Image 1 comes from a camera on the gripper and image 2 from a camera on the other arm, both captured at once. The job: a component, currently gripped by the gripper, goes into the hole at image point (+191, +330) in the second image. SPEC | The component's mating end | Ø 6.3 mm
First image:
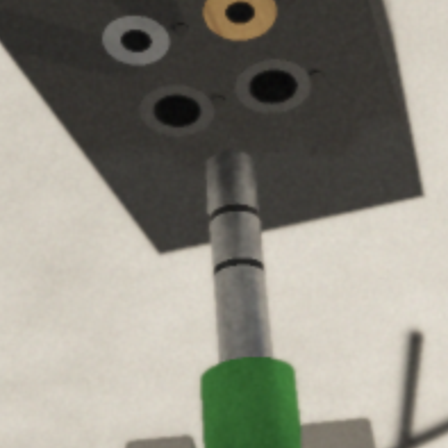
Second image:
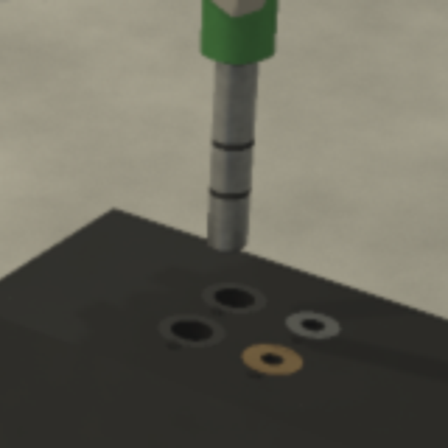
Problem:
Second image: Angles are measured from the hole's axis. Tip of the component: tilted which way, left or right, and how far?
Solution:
5° to the right
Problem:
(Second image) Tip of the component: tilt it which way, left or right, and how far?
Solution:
5° to the left
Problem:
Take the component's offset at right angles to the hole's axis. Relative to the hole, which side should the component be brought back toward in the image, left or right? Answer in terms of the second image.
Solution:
Left
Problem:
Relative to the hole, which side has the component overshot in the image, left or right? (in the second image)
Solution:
Right
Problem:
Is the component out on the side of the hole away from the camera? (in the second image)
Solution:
Yes
